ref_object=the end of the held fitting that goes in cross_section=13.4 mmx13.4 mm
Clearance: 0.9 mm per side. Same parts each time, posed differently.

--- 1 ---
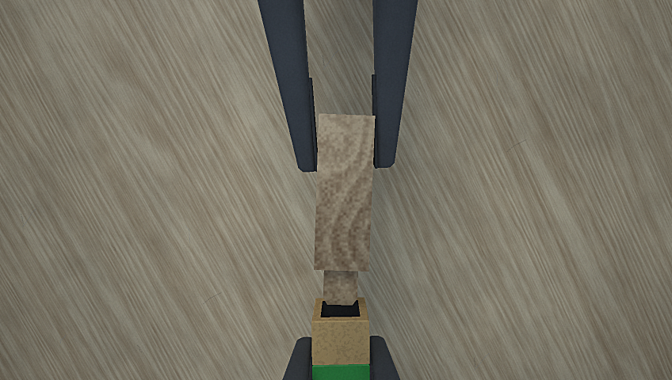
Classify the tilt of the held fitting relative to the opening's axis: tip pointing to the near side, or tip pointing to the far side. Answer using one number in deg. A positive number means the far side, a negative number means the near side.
-1.0
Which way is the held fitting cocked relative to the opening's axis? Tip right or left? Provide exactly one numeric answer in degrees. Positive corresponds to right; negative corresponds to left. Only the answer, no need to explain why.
-2.6

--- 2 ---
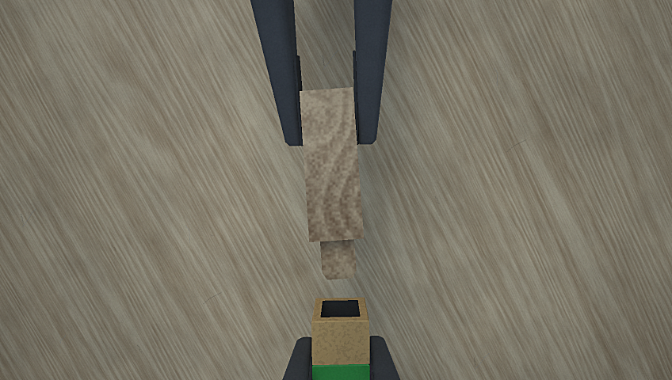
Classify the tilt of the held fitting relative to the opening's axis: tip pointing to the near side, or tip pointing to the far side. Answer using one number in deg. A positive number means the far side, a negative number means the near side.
-6.9
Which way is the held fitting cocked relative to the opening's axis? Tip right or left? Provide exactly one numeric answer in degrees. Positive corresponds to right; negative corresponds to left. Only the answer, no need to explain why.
3.4

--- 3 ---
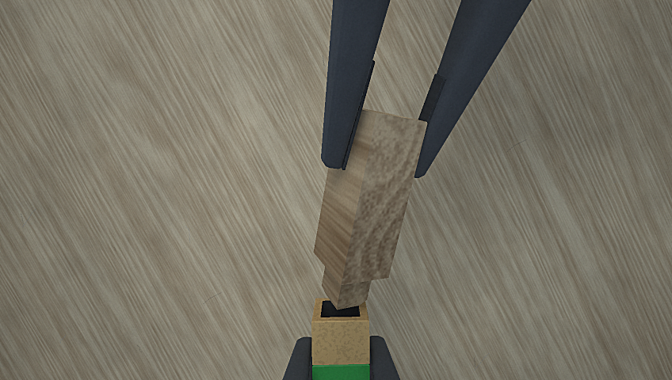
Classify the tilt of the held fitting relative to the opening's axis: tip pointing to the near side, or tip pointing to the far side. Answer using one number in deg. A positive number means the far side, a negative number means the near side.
11.9
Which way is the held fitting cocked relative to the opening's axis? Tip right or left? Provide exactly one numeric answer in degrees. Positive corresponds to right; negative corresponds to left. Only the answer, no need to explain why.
-10.9

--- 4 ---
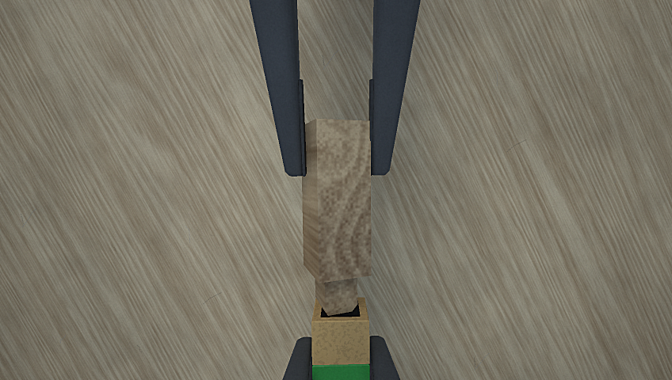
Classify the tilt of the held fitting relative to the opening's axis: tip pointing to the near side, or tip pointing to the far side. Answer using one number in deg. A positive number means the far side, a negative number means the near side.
0.0
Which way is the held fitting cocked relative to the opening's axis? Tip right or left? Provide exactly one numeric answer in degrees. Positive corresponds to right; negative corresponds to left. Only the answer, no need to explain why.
0.0

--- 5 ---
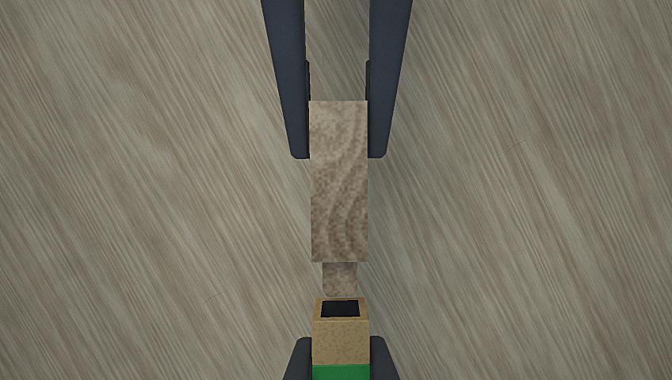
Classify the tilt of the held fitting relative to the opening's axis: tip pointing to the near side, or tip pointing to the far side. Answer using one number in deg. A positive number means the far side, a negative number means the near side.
0.0
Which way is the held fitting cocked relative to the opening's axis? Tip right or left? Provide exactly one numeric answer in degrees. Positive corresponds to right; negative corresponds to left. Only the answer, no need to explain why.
0.0

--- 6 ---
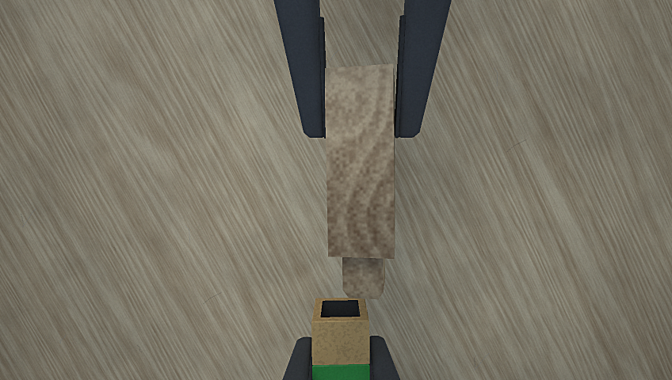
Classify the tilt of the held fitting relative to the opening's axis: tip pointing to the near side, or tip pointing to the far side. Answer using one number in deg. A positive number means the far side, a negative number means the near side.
0.3
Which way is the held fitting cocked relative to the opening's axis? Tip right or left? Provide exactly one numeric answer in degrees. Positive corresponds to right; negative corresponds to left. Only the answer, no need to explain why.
0.4

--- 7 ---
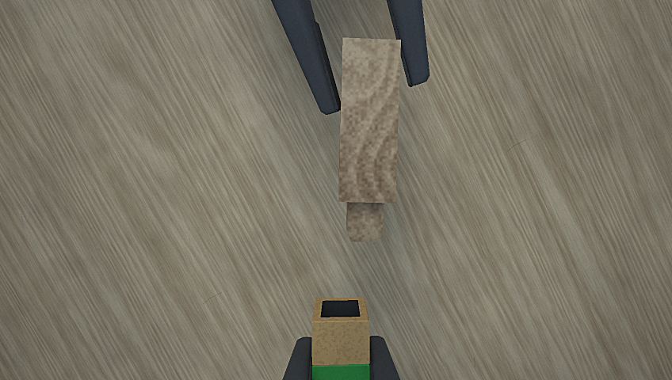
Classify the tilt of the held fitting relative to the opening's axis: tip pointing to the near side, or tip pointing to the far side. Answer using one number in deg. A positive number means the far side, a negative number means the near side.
-1.2
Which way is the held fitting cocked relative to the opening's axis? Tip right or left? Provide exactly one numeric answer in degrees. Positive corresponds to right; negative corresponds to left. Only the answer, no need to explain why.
-2.1

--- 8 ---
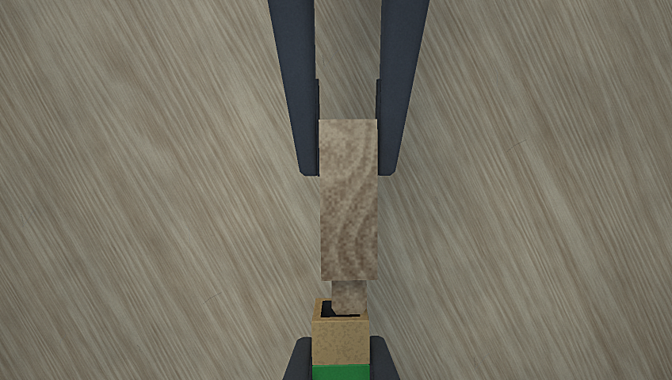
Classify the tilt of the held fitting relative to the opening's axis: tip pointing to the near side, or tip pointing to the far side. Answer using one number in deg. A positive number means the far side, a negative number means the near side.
0.0
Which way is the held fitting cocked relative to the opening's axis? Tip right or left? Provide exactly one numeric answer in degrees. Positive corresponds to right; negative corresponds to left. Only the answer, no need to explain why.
0.0
